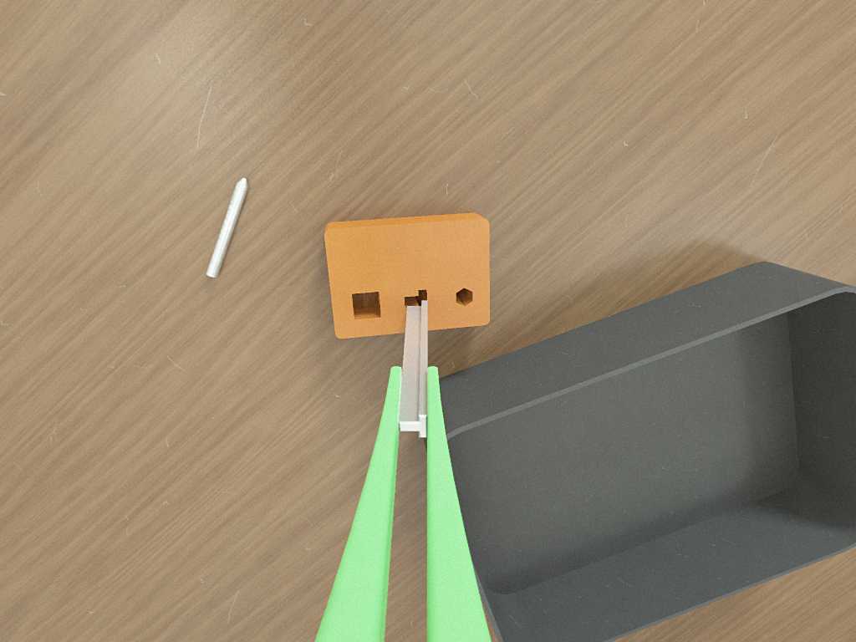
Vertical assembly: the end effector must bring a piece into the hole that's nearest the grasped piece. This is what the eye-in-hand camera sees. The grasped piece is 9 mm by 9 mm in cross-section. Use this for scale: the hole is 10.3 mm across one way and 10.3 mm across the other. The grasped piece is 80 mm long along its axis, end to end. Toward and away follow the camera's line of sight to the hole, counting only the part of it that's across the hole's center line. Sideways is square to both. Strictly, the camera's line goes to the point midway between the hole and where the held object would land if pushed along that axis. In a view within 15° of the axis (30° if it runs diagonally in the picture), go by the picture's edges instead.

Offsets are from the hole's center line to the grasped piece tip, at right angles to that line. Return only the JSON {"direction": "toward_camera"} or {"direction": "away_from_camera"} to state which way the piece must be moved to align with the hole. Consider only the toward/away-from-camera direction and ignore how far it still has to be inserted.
{"direction": "toward_camera"}
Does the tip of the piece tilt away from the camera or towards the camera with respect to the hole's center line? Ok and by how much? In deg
Towards, 6 degrees
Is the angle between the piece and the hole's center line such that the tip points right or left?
Right
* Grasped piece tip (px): (417, 309)
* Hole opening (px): (416, 301)
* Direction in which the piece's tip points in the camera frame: [0.00, -0.48, 0.88]
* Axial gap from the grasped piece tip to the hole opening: 2.2 mm
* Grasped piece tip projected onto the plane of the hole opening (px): (416, 307)
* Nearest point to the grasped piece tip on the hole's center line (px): (416, 302)
